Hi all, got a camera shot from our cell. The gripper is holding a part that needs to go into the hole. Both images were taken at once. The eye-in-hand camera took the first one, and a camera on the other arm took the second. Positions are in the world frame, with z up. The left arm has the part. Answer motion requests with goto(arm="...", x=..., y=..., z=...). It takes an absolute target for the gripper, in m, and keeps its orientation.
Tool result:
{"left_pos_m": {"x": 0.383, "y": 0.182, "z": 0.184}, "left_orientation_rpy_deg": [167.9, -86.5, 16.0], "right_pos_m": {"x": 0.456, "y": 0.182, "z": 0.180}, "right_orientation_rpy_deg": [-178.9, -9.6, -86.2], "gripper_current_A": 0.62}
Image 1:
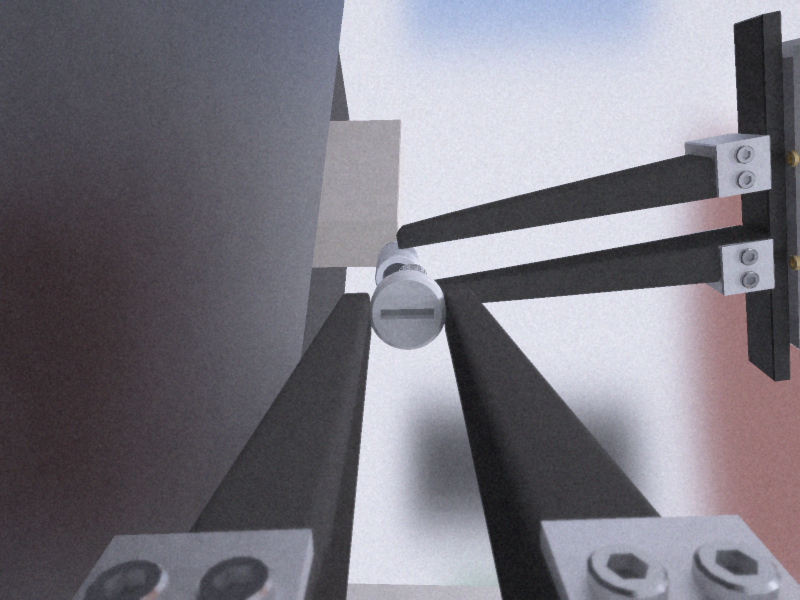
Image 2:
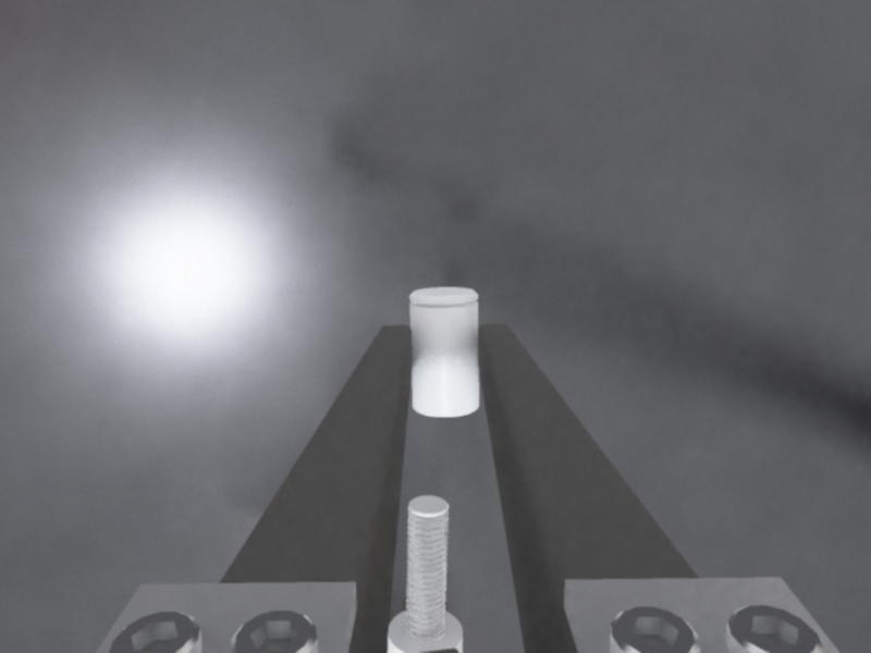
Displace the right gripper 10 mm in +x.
goto(arm="right", x=0.466, y=0.182, z=0.180)
